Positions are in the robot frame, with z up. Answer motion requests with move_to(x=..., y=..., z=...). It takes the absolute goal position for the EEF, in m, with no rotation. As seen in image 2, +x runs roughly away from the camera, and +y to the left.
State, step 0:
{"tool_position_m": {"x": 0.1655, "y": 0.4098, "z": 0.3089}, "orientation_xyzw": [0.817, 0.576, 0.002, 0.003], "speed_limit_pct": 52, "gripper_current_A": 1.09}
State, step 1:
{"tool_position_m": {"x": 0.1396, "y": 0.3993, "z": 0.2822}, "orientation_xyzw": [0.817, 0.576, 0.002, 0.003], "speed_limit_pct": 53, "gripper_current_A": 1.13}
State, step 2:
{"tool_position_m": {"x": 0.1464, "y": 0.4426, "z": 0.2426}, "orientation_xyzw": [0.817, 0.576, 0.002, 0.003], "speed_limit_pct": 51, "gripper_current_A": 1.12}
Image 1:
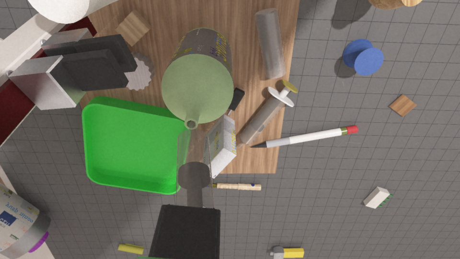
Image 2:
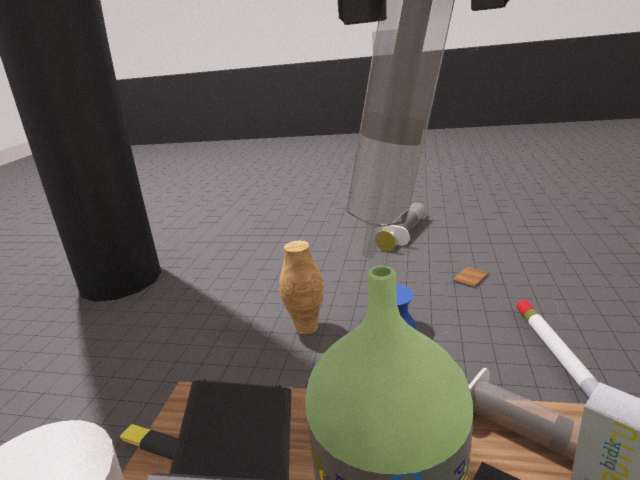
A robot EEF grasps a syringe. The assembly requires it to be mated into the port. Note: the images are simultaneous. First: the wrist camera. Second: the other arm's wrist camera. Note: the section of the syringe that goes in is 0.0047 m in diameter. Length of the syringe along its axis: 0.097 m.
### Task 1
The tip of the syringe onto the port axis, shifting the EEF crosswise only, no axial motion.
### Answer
move_to(x=0.1439, y=0.4394, z=0.2426)
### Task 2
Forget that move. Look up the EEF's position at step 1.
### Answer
{"x": 0.1396, "y": 0.3993, "z": 0.2822}
